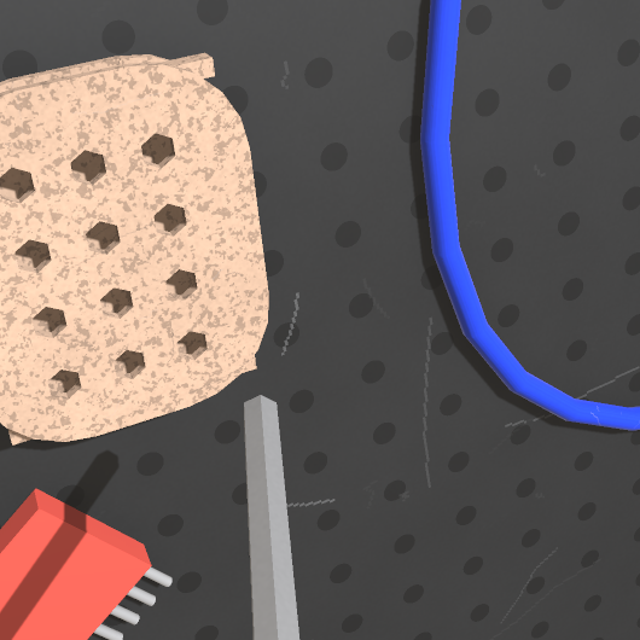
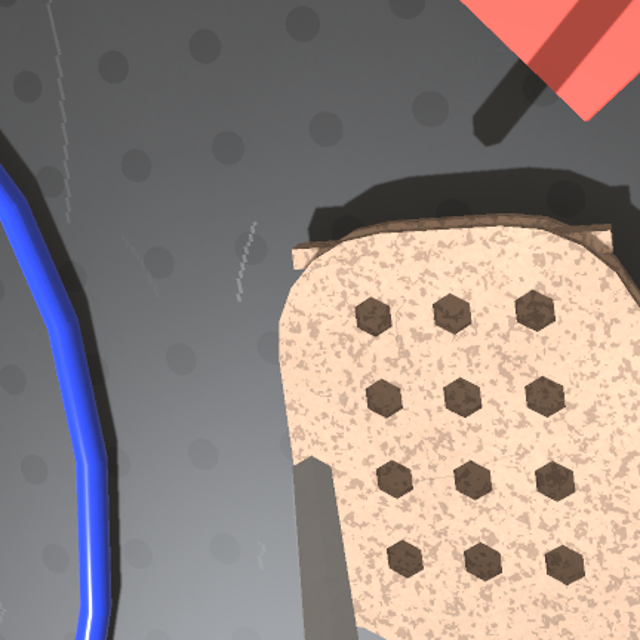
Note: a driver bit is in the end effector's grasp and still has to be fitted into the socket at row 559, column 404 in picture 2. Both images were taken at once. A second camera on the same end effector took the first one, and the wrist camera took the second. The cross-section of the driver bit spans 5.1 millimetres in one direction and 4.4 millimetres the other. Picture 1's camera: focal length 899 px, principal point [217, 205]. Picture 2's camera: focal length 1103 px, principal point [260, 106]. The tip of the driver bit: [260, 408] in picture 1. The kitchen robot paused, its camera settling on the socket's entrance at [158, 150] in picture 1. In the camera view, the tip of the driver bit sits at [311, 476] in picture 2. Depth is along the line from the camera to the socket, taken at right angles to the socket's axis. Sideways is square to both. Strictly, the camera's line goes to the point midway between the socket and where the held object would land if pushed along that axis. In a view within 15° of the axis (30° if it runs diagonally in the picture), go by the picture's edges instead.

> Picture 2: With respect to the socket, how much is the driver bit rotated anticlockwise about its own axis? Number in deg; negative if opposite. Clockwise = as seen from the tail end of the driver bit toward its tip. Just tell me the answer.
-8
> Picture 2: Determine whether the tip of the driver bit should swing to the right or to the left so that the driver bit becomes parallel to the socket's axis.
right
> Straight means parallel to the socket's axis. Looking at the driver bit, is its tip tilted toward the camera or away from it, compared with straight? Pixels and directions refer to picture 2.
away
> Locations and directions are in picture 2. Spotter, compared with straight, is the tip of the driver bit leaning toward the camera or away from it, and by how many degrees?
Away from the camera, 11°
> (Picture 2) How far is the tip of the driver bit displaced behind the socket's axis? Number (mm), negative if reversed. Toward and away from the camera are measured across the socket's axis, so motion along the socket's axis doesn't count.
-23
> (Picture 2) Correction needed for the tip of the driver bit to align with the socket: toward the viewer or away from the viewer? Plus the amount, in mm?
away, 23 mm
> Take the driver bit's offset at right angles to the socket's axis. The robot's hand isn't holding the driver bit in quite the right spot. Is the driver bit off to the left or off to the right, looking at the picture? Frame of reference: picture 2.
It's off to the left.
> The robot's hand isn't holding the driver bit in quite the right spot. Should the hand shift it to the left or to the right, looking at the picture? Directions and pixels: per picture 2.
It should shift it to the right.
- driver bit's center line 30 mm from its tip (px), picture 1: [272, 584]
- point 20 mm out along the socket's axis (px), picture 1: [196, 192]
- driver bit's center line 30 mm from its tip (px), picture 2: [327, 615]
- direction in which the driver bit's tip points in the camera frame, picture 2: [0.00, -0.07, 1.00]
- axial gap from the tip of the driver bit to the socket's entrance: 33 mm
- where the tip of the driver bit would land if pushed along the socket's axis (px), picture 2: [375, 373]
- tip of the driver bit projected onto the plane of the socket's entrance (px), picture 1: [188, 302]
